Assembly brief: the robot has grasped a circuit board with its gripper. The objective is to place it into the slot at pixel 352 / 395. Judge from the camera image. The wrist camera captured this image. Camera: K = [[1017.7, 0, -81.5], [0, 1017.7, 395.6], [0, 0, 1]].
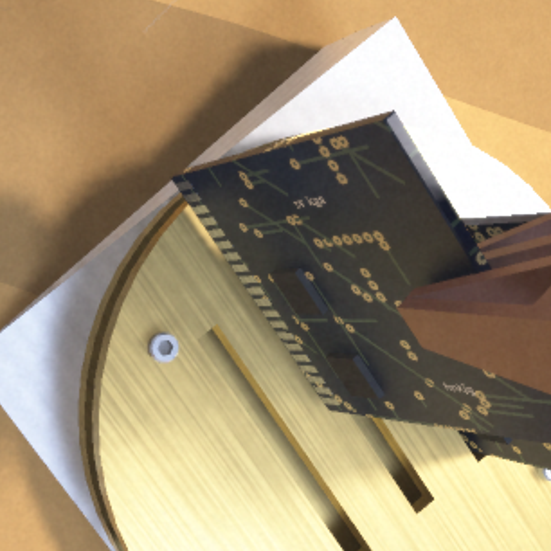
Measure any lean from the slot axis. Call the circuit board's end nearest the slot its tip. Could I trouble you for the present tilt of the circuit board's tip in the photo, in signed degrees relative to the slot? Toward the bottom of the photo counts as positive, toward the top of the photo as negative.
+3°
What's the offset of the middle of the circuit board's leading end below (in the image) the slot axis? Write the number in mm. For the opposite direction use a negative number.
-12.7
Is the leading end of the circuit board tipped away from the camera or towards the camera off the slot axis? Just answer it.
towards
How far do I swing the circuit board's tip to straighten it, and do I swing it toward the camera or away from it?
3°, away from the camera
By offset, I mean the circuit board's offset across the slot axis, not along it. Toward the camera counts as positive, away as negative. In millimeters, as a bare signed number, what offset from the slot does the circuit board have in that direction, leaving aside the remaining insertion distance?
18.8
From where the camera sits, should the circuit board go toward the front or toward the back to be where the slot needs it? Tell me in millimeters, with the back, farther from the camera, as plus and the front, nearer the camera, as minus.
+18.8 mm
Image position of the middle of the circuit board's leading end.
(255, 294)
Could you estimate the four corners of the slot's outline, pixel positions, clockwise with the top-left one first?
(264, 285), (283, 269), (434, 499), (416, 514)
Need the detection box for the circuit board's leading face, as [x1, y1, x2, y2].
[170, 171, 335, 409]
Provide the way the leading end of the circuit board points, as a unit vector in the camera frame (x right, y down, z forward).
[-0.23, -0.08, 0.97]
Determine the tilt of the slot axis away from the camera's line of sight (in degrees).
34 deg
